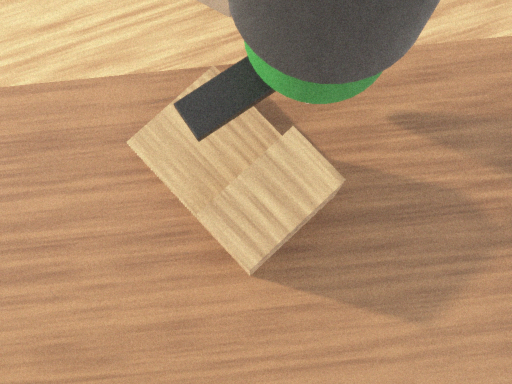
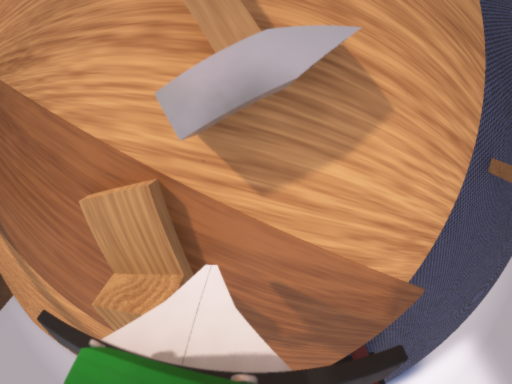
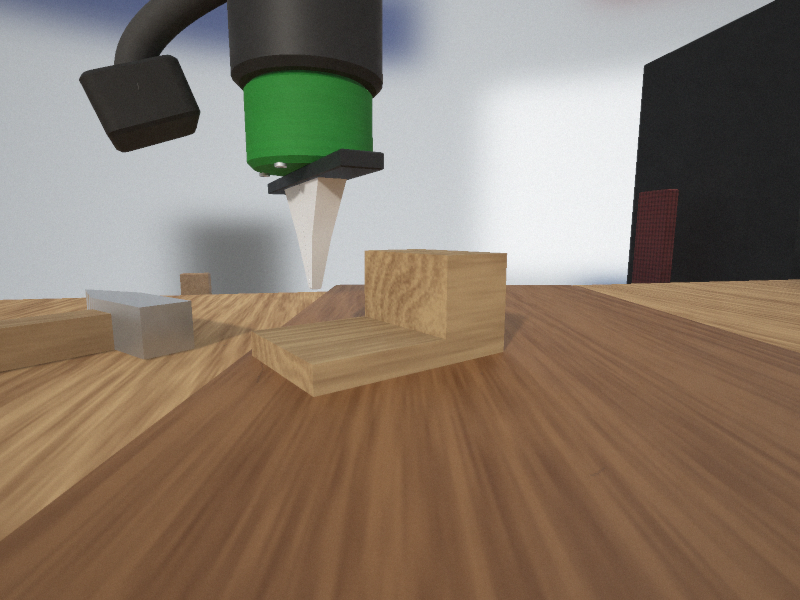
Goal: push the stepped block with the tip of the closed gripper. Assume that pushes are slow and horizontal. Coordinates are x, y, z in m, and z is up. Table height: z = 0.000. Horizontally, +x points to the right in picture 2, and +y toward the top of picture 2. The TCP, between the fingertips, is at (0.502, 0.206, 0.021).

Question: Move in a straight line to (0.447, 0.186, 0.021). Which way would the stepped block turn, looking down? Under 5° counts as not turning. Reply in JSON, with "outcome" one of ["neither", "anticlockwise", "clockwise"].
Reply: {"outcome": "neither"}
